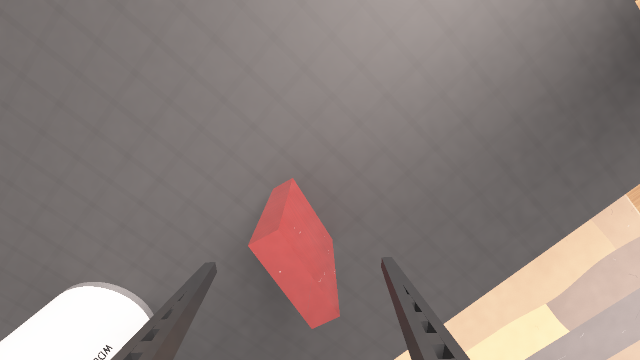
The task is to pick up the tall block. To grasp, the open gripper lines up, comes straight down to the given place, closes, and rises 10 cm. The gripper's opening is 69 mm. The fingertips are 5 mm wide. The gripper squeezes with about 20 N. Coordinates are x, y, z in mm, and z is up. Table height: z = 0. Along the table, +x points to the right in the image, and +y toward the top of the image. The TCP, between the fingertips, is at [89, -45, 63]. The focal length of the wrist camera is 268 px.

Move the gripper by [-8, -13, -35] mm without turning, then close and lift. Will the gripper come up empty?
No

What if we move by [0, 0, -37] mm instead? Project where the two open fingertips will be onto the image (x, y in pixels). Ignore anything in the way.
[240, 225] and [366, 221]

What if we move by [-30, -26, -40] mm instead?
[195, 261] and [311, 257]

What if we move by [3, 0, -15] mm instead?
[234, 246] and [380, 242]

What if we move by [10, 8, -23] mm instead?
[251, 223] and [391, 219]

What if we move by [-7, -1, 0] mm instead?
[200, 269] and [365, 265]

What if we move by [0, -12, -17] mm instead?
[231, 265] and [371, 261]

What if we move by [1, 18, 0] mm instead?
[213, 228] and [387, 223]
